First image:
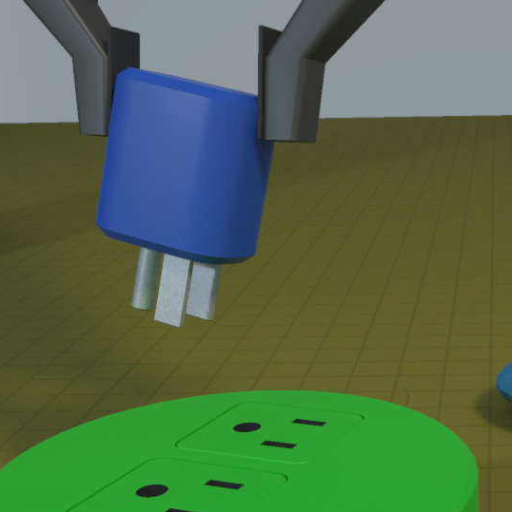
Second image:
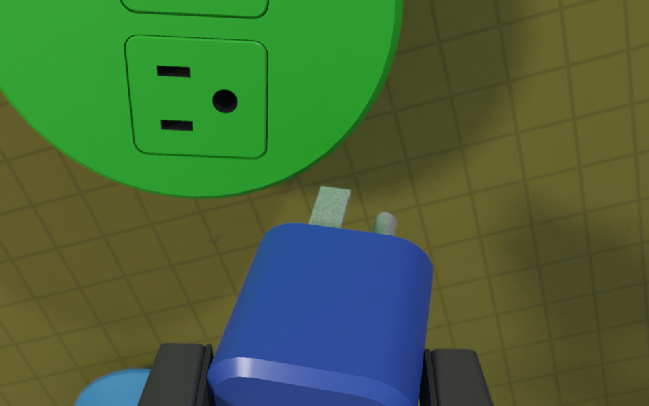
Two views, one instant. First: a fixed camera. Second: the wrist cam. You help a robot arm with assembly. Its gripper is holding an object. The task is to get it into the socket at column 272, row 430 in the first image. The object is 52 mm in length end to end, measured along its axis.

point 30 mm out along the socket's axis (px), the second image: [172, 161]
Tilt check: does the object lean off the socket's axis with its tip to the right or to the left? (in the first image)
left
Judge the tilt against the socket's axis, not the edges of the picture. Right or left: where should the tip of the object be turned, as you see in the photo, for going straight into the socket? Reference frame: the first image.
right
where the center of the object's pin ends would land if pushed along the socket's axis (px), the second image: [356, 178]
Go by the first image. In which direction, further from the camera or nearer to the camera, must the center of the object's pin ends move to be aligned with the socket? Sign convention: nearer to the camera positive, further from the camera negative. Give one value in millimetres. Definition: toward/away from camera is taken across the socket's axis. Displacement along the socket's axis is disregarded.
35.2
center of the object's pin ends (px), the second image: [359, 216]
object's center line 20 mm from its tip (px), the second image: [342, 281]
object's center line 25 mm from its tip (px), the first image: [181, 206]
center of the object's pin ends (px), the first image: [164, 315]
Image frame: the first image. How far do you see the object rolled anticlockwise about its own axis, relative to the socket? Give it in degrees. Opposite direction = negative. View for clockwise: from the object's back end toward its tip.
2
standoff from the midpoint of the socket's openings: 16.8 mm
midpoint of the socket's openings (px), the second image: [198, 100]
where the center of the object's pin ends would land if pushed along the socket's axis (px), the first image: [172, 385]
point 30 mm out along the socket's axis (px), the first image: [260, 288]
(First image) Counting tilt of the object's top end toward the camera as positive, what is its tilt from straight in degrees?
-2°
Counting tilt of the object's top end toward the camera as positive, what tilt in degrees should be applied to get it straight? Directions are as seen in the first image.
2°
